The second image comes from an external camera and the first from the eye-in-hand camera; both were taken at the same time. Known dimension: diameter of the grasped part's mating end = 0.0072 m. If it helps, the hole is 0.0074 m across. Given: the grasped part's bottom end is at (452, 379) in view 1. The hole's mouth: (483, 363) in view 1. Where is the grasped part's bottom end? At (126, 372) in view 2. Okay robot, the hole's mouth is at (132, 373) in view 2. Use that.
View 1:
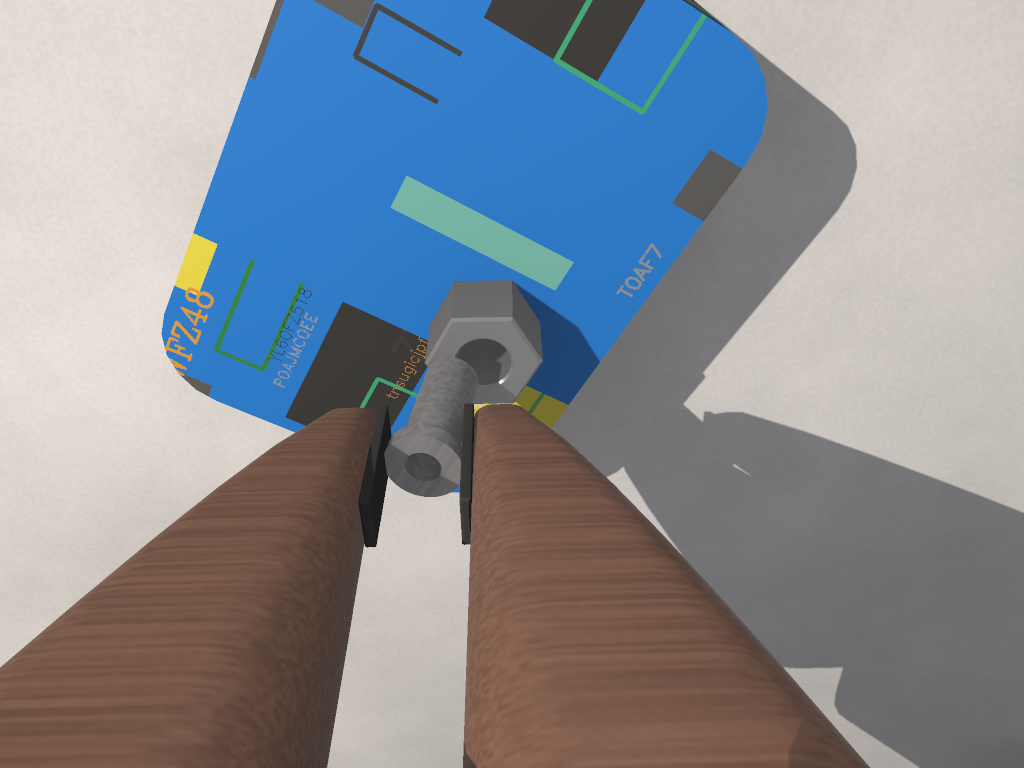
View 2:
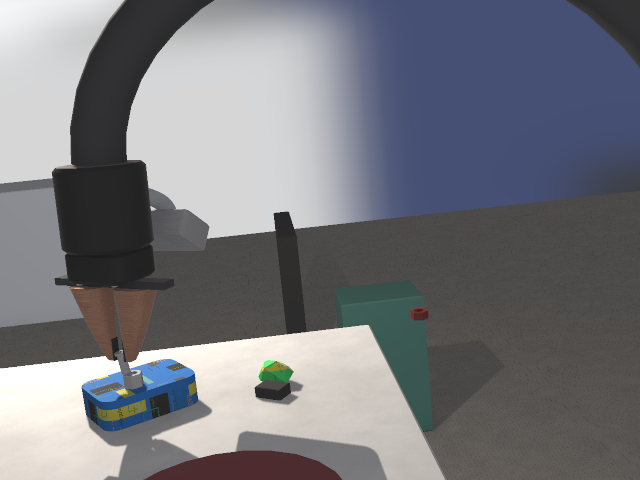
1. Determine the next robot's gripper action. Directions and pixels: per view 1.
Tilt the grasped part's tail end 8° right and 2° closer to the camera, pivoting on its leading end. Move the grasped part 4 mm right and 2 mm closer to the camera. Then push it straight in.
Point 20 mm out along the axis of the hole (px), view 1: (479, 458)
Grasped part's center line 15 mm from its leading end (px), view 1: (428, 450)
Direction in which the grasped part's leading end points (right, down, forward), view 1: [0.13, -0.58, 0.80]
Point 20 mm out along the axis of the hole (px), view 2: (128, 349)
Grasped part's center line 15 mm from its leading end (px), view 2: (121, 355)
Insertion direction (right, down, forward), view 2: [0.10, 0.98, 0.20]
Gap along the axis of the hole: 1 mm
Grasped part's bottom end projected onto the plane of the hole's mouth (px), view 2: (126, 373)
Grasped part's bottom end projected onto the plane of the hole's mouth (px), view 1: (452, 376)

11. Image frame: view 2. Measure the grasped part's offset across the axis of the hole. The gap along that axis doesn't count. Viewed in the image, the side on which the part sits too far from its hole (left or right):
Left

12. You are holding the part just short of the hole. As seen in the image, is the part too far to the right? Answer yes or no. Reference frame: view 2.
No
